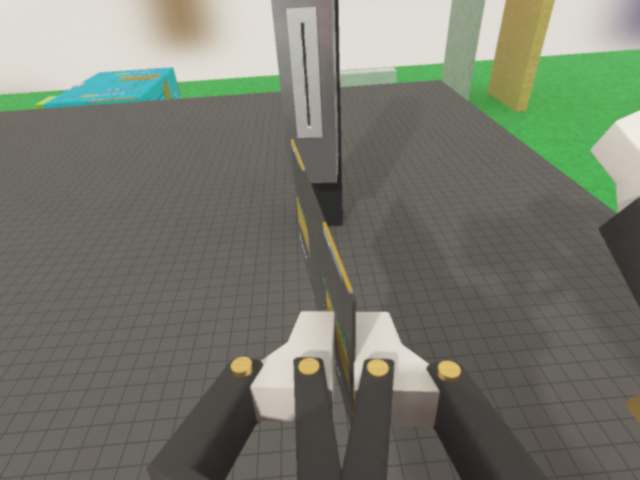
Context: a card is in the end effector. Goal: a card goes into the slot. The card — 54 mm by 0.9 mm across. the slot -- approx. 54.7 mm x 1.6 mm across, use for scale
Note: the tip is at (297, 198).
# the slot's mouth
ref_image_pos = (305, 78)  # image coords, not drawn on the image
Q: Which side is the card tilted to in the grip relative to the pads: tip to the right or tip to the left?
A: Left

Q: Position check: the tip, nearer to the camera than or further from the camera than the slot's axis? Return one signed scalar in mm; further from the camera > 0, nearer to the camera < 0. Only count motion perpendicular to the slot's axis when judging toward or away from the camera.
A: 24.6

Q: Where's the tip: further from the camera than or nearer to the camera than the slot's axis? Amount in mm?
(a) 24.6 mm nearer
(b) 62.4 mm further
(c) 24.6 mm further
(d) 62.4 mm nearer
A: c

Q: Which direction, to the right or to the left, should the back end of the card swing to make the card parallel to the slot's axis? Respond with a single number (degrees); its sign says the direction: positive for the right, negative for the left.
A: -15

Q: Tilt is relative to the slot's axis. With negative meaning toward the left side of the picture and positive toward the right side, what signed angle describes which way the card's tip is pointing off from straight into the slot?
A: -15°
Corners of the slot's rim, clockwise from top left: (300, 24), (303, 24), (310, 125), (307, 125)
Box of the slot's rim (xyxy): [300, 24, 310, 125]
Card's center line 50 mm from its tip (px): (322, 278)
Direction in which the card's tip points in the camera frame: [-0.21, -0.59, 0.78]

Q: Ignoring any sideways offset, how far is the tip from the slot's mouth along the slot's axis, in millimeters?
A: Hard to tell from nearly end-on: about 72 to 96 mm. A look from the side would settle it.
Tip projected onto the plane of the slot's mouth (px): (313, 125)
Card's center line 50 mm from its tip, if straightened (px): (279, 279)
